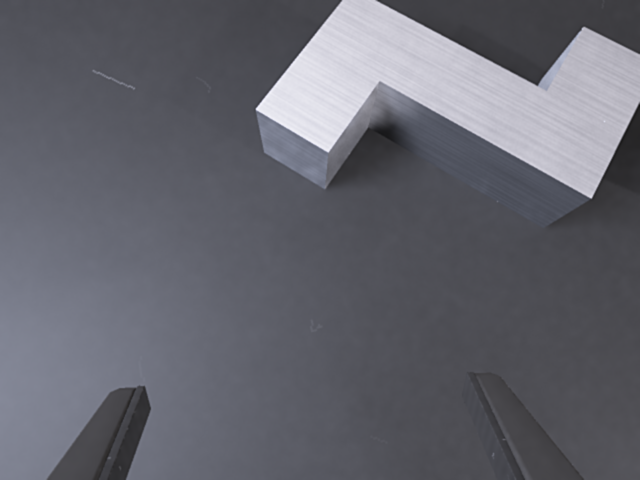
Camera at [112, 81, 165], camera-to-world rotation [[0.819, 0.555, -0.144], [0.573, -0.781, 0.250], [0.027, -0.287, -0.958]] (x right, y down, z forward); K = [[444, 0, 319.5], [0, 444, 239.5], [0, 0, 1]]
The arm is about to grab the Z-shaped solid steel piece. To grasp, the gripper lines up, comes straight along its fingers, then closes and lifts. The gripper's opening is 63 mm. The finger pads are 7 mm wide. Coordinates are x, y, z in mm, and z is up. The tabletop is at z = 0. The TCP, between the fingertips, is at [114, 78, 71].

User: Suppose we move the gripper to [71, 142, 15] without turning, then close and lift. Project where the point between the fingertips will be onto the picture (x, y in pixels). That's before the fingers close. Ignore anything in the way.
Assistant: [313, 166]

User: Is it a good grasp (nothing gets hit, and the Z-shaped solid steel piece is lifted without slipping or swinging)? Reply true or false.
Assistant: false

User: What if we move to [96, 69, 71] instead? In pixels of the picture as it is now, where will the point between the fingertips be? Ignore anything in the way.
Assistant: [213, 375]

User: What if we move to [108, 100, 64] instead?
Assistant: [344, 292]

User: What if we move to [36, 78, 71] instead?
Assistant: [25, 180]
